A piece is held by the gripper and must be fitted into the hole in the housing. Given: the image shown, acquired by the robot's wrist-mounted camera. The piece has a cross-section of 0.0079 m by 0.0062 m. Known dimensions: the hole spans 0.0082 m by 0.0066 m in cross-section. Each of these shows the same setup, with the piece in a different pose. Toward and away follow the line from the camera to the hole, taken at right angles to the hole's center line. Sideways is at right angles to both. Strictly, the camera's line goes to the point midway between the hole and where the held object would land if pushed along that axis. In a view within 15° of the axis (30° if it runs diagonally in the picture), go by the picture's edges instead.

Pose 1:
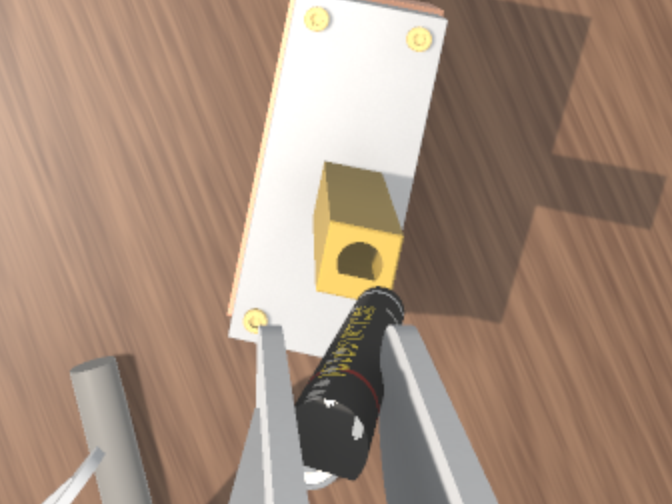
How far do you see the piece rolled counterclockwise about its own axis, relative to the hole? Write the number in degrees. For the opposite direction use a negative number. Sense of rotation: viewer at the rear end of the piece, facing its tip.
-1
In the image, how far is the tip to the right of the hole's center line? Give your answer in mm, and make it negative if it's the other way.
+1.8
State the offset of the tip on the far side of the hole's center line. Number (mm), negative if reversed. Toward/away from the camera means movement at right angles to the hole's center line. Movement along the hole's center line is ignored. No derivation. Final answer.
+1.1
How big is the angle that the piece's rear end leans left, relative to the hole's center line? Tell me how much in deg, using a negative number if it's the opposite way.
+6
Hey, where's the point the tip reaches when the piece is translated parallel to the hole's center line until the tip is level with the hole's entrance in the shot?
(370, 268)

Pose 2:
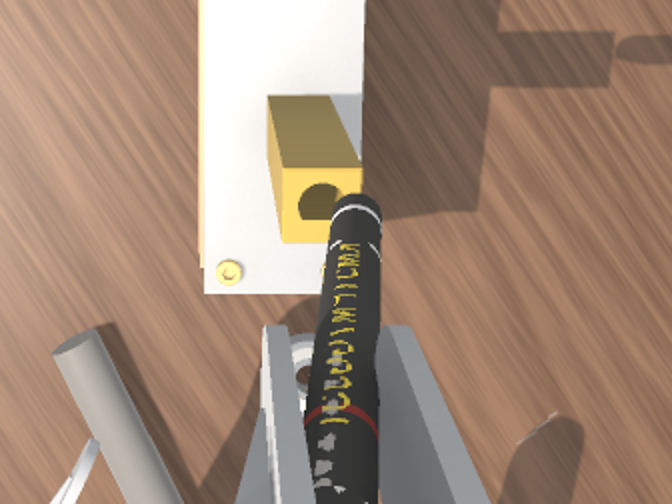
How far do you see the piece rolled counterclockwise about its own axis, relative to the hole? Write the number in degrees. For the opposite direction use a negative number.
-12
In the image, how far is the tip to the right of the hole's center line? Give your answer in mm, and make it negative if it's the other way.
+4.8
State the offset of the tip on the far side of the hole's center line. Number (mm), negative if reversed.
0.0
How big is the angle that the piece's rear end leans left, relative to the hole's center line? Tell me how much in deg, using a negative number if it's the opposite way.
+9
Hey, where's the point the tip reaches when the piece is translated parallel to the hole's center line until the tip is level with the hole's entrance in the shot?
(349, 197)

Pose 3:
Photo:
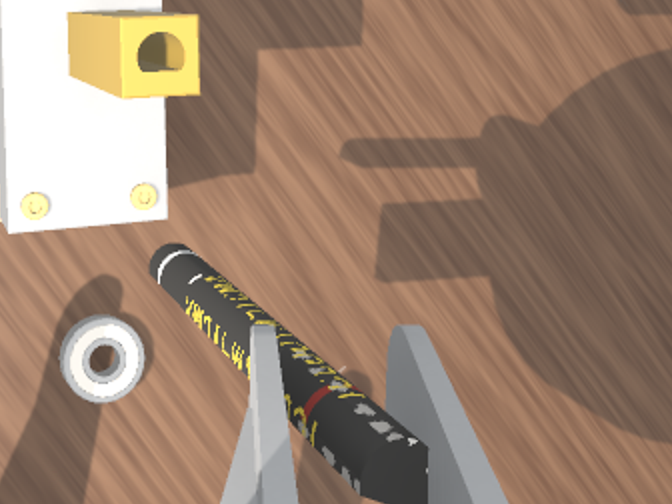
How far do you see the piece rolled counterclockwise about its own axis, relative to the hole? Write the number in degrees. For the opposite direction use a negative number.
-25
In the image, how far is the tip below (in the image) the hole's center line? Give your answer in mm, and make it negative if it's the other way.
+28.2
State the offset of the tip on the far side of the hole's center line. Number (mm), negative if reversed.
+17.2
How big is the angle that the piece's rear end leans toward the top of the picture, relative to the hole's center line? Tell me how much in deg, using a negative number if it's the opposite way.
0
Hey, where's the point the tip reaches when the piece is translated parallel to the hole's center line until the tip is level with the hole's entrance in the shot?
(160, 255)

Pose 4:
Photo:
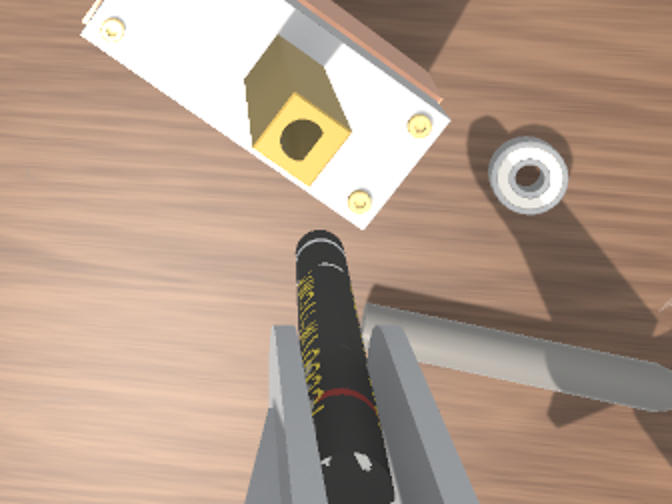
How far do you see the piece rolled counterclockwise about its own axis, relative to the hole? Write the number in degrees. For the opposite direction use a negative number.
-25
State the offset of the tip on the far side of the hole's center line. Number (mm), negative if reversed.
+9.7
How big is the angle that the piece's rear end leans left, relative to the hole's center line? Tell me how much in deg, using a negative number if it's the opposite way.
+2
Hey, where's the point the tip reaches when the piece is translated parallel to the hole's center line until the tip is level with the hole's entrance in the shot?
(304, 190)

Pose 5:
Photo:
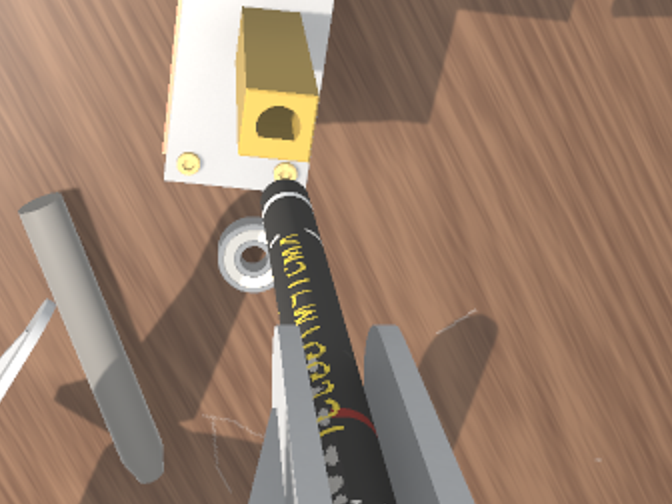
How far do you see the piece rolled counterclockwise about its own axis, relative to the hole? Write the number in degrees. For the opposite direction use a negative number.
+8
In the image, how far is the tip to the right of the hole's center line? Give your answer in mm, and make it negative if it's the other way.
-0.4
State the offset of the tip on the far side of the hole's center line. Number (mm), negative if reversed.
+1.6
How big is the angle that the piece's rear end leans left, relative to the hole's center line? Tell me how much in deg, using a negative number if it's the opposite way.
-2
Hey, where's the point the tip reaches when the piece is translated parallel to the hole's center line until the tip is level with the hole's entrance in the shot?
(277, 134)

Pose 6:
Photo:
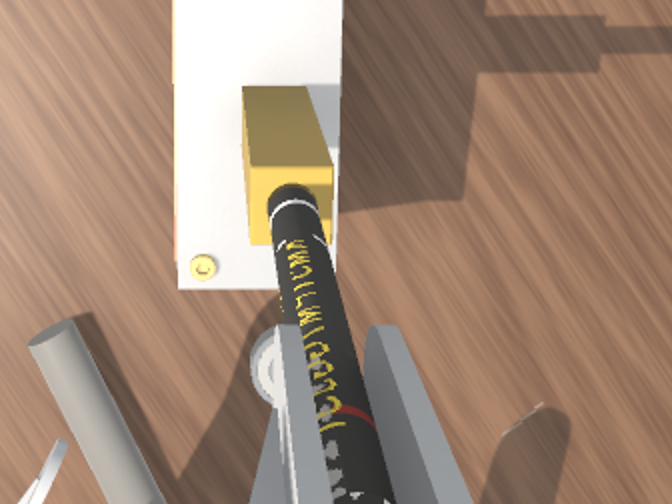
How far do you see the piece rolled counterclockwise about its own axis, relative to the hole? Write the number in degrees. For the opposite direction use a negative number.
0
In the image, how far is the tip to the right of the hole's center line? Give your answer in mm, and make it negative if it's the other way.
0.0
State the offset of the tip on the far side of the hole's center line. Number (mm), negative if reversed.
0.0
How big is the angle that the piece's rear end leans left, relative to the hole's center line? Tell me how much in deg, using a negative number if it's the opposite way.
0
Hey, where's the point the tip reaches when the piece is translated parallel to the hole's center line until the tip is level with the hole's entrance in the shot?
(292, 207)

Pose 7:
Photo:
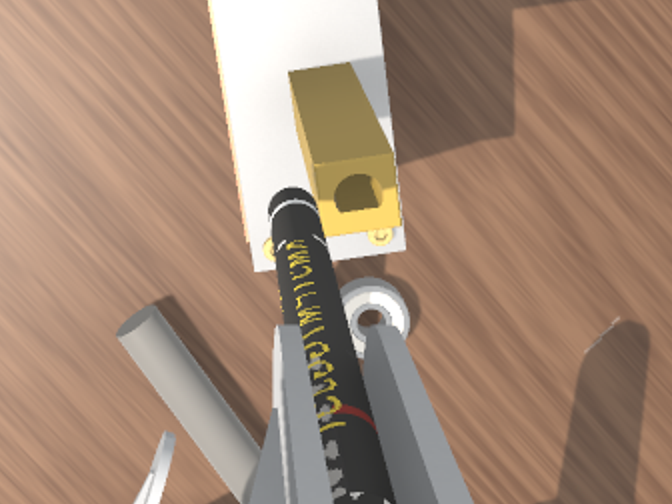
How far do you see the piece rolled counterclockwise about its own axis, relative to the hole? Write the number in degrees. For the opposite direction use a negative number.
-9
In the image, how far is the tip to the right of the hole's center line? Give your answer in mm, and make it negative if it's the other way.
-10.9
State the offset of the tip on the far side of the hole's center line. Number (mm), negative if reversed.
-3.9
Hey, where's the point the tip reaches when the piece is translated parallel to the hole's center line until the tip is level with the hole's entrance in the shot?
(289, 193)
